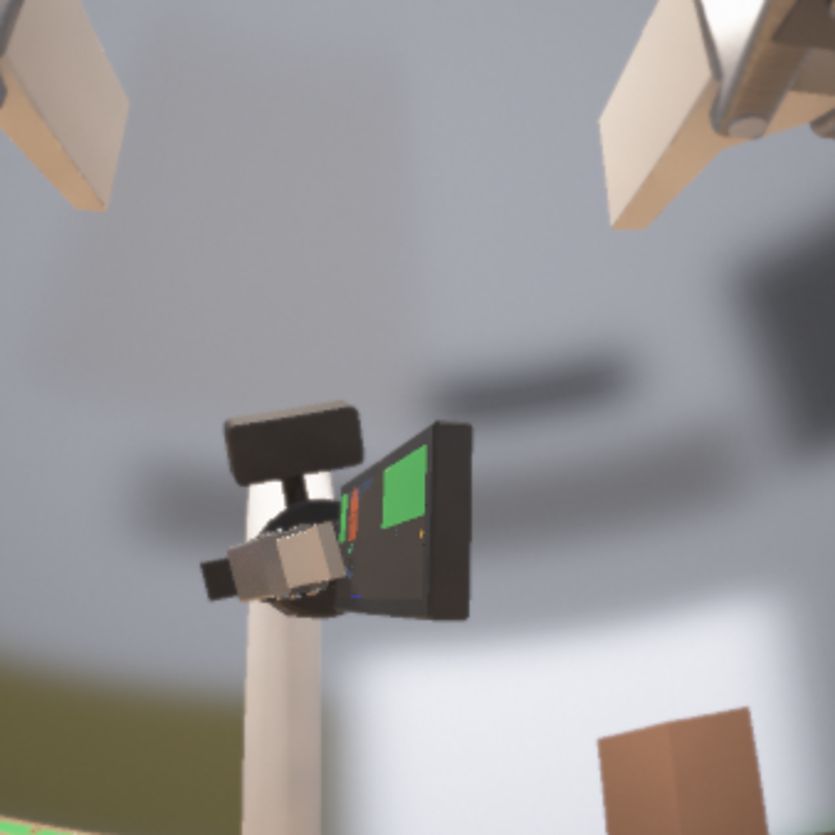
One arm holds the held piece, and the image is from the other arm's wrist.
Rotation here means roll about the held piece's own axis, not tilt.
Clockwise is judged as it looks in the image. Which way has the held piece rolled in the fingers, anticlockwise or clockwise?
clockwise

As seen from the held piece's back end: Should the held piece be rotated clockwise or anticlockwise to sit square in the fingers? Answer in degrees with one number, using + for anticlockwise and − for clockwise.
-19
